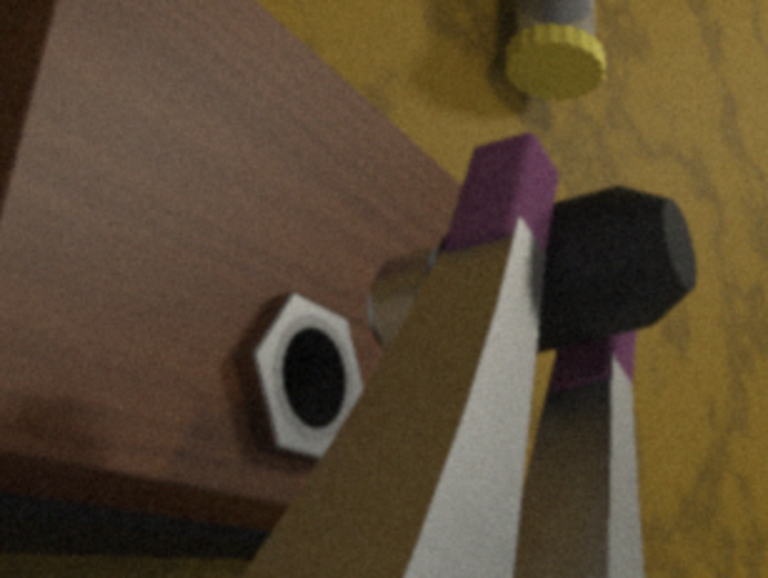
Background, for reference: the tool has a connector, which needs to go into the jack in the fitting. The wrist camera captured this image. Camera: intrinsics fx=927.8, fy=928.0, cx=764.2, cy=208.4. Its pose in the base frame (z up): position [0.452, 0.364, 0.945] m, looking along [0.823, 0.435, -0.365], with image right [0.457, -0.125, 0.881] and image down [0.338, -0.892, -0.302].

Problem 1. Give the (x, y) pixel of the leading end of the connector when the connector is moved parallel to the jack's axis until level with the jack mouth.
[243, 346]
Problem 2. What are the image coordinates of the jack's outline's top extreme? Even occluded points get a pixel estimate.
[307, 326]
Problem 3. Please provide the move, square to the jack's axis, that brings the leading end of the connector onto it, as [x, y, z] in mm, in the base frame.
[17.6, -0.4, -5.1]
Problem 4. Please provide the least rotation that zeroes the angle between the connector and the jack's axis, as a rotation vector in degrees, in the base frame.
[1, 4, 0]
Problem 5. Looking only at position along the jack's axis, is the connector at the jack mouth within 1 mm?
No
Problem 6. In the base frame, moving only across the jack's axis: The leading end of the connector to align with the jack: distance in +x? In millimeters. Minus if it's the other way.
+18
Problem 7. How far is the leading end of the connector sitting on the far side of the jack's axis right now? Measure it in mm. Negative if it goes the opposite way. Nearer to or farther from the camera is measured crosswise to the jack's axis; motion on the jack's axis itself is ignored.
-17
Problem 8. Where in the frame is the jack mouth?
[315, 377]
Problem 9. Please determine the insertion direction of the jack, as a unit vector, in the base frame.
[-0.28, 0.00, -0.96]
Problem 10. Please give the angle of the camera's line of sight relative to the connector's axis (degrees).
58 degrees
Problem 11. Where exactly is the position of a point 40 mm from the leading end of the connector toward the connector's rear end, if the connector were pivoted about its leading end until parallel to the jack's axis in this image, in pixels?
[640, 267]
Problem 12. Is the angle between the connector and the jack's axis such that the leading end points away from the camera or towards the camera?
Away
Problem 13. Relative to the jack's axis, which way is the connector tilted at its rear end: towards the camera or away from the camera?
Towards
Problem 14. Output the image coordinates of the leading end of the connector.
[392, 316]
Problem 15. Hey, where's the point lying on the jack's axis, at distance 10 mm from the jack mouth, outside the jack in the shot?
[368, 367]
